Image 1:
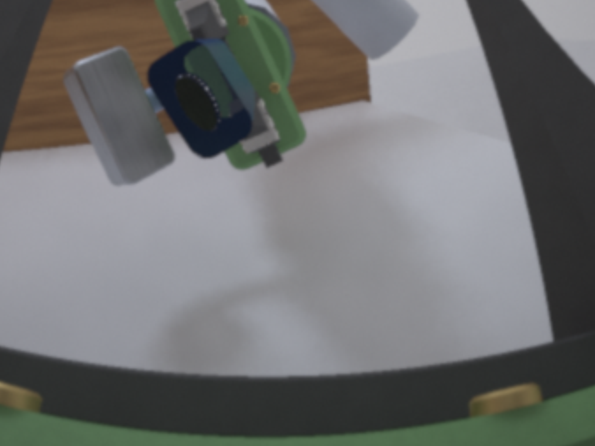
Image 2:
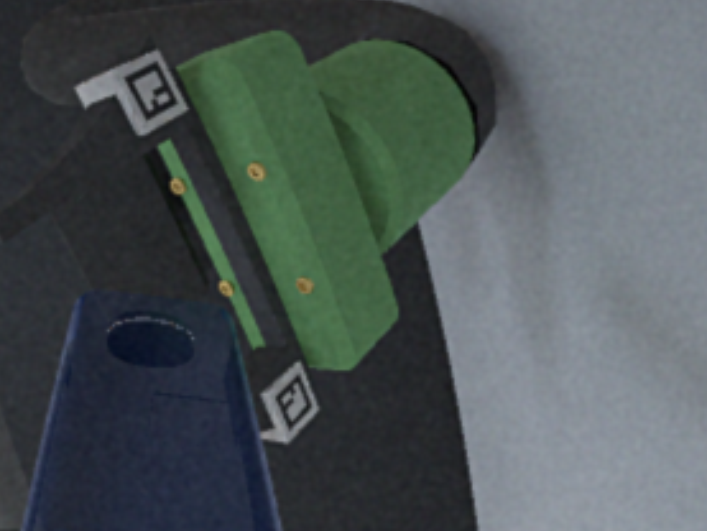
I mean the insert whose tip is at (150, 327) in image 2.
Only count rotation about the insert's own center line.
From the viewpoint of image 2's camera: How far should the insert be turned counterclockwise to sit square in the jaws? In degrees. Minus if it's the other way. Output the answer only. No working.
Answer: 7

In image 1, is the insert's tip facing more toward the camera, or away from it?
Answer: toward

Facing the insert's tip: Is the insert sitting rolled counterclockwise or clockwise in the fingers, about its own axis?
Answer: counterclockwise
